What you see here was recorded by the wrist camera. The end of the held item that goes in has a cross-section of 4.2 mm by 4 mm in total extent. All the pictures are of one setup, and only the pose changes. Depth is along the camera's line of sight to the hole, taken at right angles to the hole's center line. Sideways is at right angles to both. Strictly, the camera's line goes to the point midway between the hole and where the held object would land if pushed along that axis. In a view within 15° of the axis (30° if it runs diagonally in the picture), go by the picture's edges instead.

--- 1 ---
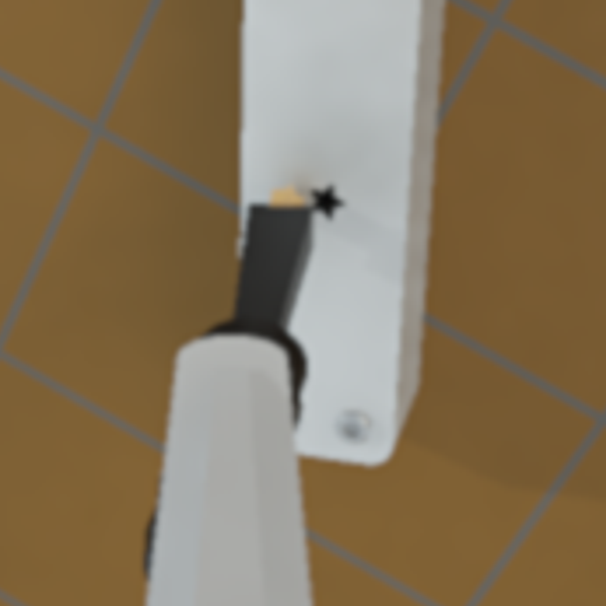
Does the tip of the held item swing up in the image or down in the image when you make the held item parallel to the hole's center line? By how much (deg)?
down, 9 degrees
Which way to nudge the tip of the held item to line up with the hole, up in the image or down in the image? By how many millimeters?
down, 0.2 mm
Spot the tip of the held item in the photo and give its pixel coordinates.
(286,197)
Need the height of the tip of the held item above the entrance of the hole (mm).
0.6 mm

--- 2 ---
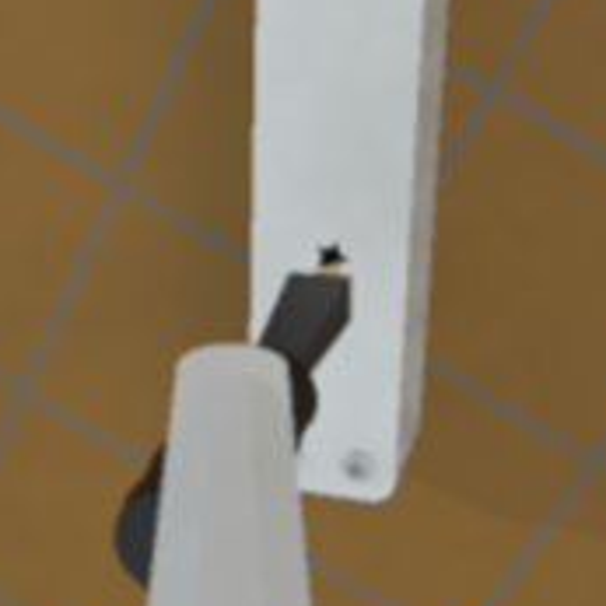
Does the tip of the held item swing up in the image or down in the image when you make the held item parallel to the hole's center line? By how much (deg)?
up, 1 degree
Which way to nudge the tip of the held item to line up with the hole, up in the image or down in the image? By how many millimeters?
down, 1.6 mm
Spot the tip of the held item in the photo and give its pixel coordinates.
(332,275)
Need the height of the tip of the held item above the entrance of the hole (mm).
10.1 mm

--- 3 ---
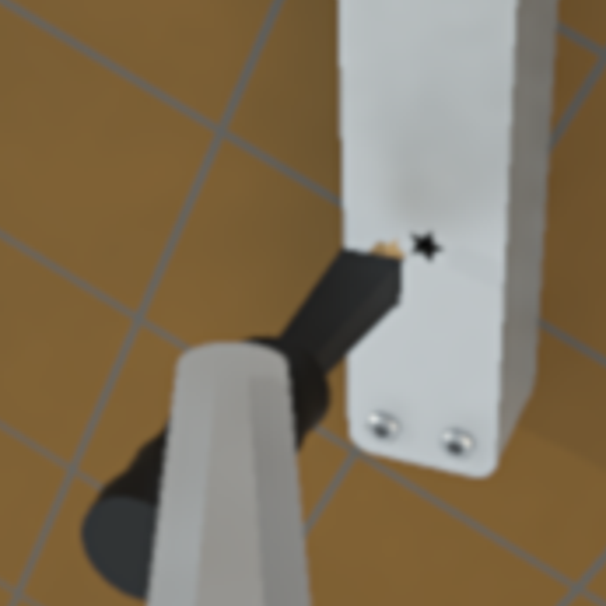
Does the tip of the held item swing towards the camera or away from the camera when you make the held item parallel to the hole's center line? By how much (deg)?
towards, 8 degrees
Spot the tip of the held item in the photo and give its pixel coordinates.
(391,251)
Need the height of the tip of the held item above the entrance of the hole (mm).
4.4 mm

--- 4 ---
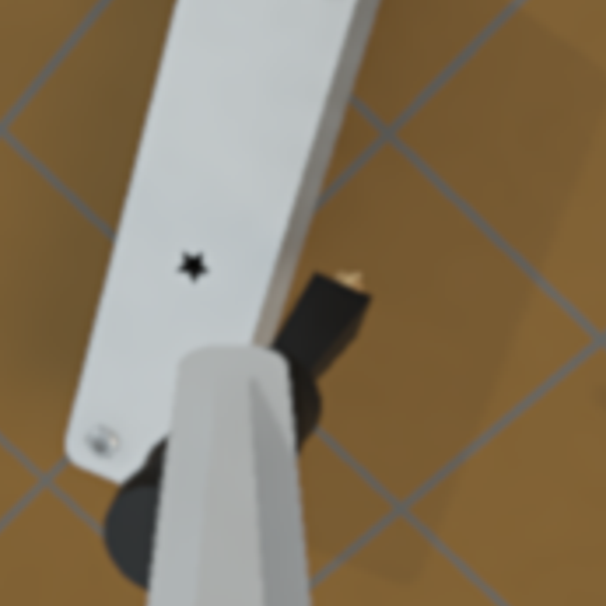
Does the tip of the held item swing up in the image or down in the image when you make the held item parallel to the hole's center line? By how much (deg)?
up, 2 degrees
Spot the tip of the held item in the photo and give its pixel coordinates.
(350,284)
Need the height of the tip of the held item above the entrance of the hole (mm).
2.3 mm

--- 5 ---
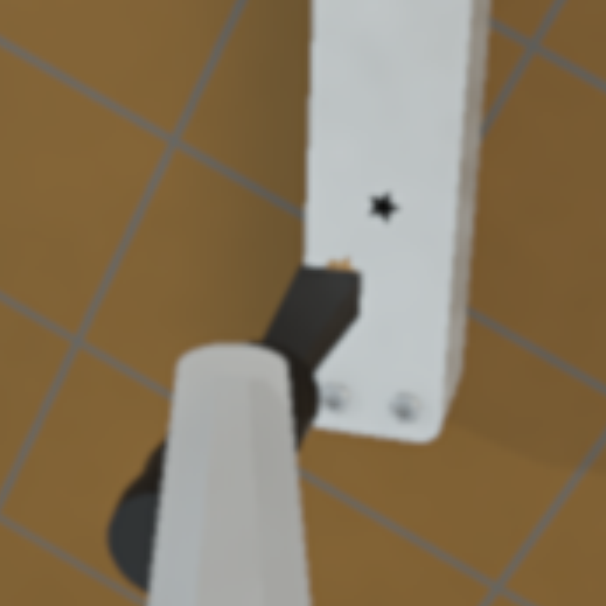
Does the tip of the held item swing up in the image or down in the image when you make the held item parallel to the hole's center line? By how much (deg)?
0 degrees
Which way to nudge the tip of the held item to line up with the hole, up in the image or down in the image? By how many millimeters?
0.0 mm
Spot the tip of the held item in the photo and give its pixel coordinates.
(343,269)
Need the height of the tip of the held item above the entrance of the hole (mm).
25.0 mm

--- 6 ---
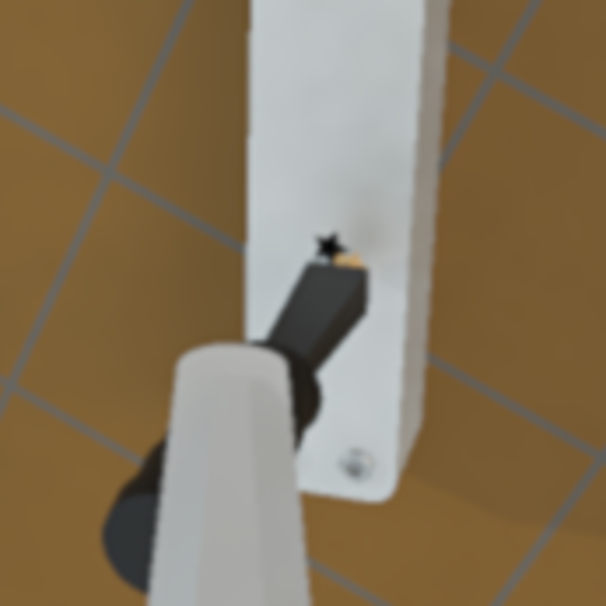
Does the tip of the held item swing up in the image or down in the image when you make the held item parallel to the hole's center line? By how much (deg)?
down, 1 degree
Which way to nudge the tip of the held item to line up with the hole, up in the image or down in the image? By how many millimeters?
up, 0.9 mm
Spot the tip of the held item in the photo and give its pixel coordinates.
(352,265)
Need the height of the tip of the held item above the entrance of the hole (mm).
2.7 mm

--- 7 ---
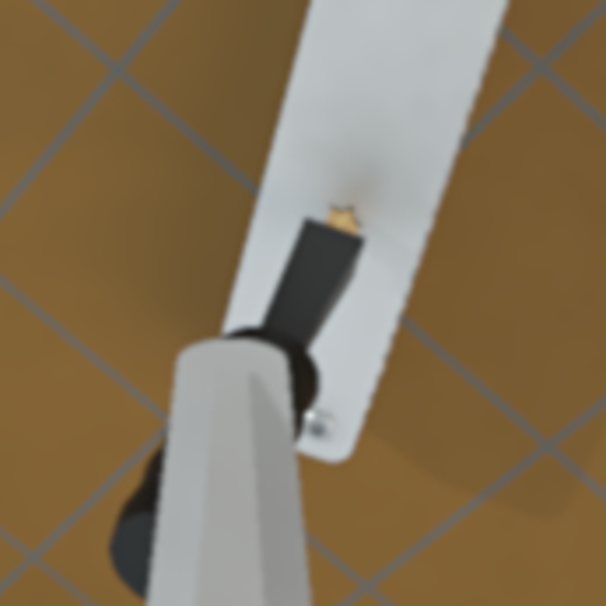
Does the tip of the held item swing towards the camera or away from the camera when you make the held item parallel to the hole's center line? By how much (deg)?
0 degrees
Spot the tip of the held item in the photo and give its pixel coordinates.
(342,221)
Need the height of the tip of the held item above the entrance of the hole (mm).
0.2 mm

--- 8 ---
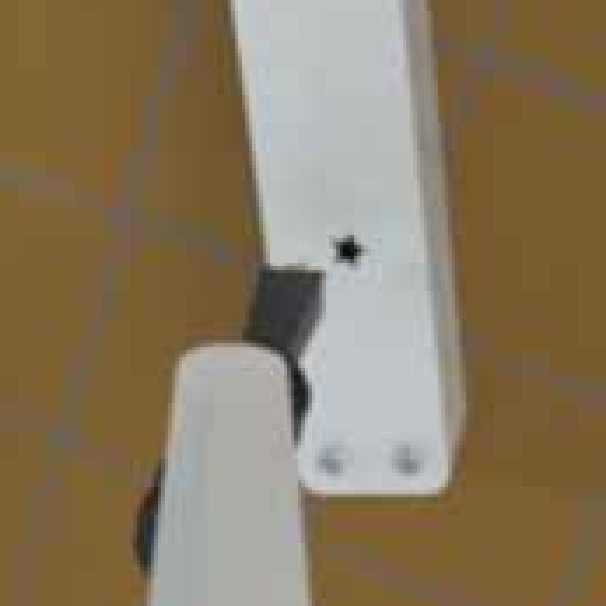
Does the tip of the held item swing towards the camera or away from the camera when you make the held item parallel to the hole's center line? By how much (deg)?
towards, 3 degrees
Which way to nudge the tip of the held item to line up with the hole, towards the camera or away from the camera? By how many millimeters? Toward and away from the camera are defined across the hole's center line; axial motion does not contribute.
towards, 2.5 mm
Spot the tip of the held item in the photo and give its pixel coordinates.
(300,270)
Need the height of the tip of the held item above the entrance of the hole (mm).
7.5 mm
